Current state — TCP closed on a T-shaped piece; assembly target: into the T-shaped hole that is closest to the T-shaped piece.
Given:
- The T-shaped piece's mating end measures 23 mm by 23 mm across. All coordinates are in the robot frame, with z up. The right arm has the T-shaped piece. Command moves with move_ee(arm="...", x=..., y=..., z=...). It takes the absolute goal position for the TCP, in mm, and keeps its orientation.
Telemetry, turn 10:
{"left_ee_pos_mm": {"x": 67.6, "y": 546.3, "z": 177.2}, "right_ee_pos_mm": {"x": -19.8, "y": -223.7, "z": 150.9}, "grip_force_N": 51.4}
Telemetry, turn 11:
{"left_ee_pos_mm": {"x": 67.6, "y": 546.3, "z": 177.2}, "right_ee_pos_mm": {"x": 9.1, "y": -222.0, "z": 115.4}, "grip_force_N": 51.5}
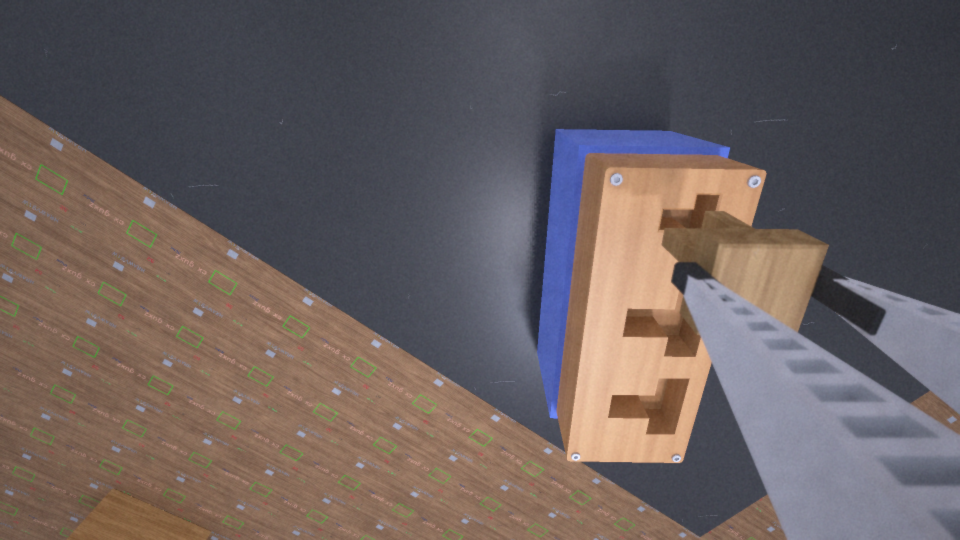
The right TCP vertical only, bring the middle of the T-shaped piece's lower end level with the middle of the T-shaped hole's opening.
move_ee(arm="right", x=9.1, y=-222.0, z=81.7)

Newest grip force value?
51.5 N

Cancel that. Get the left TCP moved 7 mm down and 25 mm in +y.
move_ee(arm="left", x=67.6, y=571.3, z=170.2)

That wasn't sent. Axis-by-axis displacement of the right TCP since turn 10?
{"x": 28.9, "y": 1.7, "z": -35.5}
